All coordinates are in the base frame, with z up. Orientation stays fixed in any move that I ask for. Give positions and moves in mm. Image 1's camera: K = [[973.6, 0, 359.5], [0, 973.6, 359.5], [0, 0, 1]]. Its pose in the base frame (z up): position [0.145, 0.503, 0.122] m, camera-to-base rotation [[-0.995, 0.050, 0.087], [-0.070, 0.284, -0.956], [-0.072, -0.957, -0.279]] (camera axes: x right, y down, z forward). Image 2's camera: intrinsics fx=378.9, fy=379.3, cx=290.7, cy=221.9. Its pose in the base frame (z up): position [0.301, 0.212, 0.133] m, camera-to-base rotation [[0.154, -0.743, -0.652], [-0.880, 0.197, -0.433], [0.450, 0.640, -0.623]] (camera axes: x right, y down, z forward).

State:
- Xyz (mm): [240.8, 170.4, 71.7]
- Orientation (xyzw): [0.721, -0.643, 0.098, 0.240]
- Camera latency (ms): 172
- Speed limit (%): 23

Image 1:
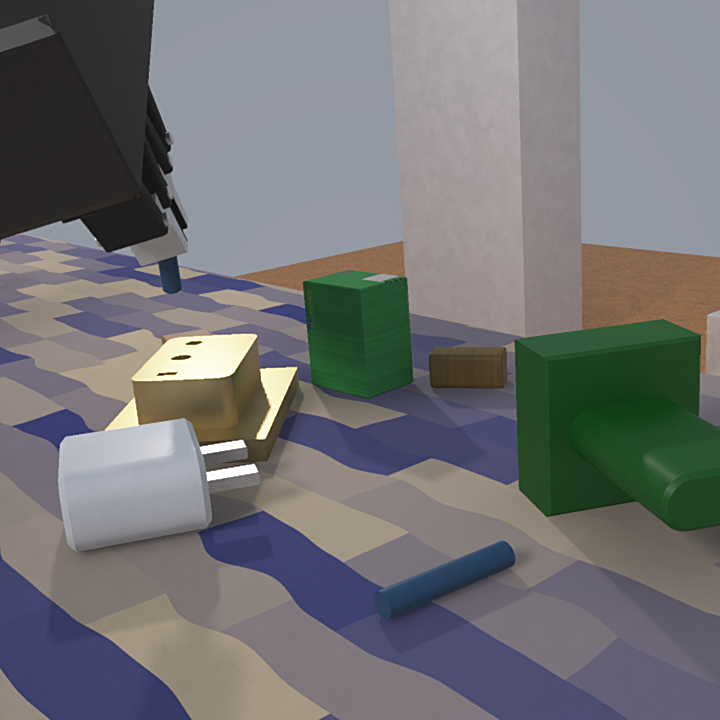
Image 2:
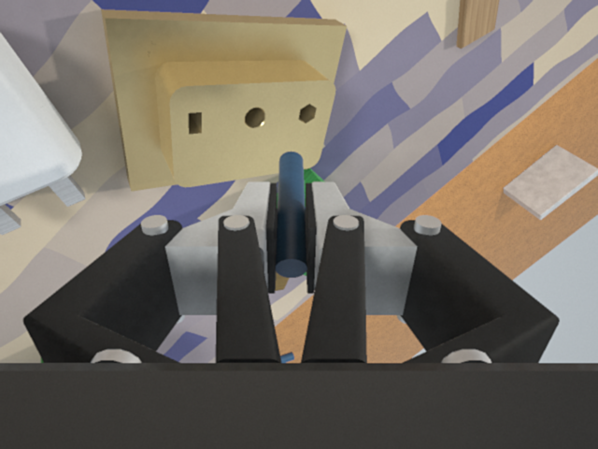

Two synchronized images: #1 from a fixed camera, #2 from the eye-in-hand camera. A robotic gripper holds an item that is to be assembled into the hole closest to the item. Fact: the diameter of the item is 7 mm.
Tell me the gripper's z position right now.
71.7 mm
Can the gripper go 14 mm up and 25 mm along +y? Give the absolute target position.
[240.8, 195.4, 85.7]
